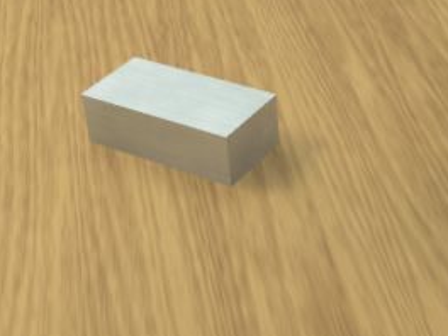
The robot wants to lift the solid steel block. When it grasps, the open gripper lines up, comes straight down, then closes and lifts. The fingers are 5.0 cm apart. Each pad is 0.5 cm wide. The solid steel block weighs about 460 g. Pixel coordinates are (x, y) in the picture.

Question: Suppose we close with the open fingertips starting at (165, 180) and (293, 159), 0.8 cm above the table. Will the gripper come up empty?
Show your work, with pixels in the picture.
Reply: Way in: clear.
The fingers overlap it by 1.5 cm from their tips.
They only catch its edge, so the first finger pushes it aside.
Answer: Yes
